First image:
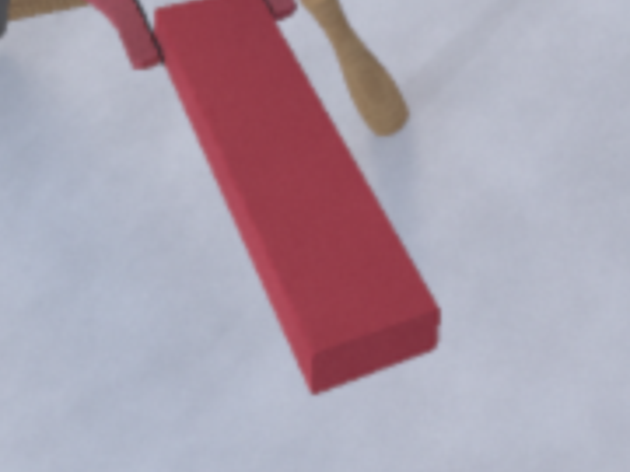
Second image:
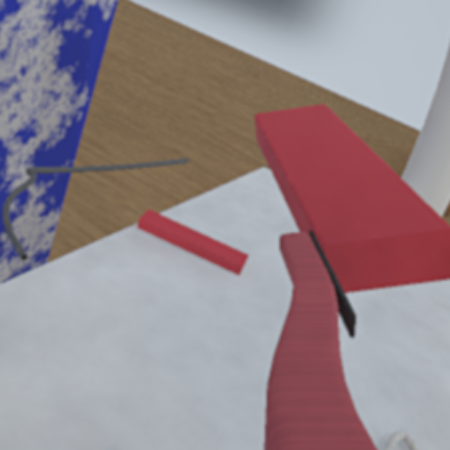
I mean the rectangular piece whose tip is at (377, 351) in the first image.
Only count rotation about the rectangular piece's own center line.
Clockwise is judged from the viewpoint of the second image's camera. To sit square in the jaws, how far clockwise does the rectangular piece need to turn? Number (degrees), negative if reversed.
8
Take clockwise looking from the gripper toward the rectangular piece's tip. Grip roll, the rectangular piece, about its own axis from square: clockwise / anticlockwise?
anticlockwise
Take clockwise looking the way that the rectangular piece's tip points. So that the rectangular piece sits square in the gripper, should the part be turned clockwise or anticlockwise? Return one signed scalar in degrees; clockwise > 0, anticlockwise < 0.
8
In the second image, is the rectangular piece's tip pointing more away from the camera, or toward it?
away
